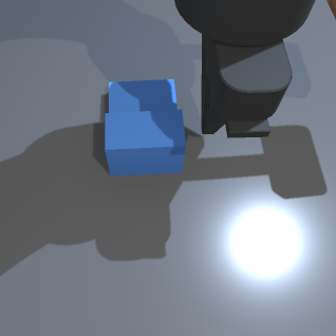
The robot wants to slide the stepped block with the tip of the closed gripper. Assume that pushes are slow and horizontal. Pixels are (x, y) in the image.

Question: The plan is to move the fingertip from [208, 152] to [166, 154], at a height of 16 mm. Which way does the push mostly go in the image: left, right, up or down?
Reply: left

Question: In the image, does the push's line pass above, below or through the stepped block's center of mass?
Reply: Below it

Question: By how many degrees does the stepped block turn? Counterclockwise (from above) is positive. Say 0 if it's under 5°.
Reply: -11
